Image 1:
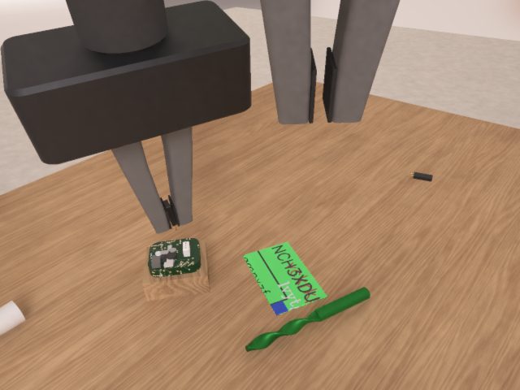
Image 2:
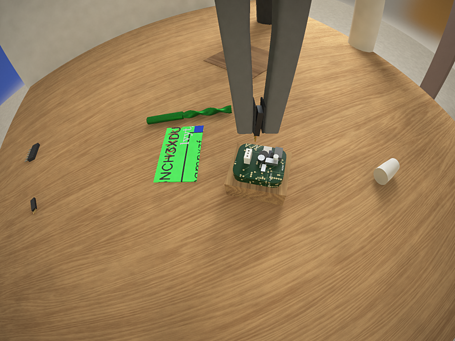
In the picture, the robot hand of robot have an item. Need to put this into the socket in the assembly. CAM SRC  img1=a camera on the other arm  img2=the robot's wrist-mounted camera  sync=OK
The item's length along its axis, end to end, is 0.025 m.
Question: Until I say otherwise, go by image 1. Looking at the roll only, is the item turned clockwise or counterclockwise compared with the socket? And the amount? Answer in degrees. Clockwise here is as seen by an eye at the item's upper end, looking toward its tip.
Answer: Can't tell exactly from this view: probably between 2° clockwise and 35° counterclockwise. I'd look again from closer, or from another side.

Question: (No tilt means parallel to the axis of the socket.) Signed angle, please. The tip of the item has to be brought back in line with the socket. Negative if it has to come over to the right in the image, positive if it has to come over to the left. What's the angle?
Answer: 7°

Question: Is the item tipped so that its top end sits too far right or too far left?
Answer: left

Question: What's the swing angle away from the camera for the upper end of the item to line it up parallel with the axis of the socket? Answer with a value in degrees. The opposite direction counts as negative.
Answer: +7
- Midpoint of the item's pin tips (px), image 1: x=175, y=227
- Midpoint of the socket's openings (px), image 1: x=185, y=245
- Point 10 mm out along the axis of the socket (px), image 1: x=183, y=235
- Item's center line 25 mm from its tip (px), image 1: x=166, y=203
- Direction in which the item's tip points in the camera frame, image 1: [0.12, 0.73, 0.67]
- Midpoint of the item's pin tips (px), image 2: x=254, y=138
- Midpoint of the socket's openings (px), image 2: x=248, y=153
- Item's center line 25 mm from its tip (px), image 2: x=259, y=109
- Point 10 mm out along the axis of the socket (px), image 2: x=247, y=145
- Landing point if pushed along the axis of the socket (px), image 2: x=254, y=154
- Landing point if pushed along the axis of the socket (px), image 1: x=179, y=246
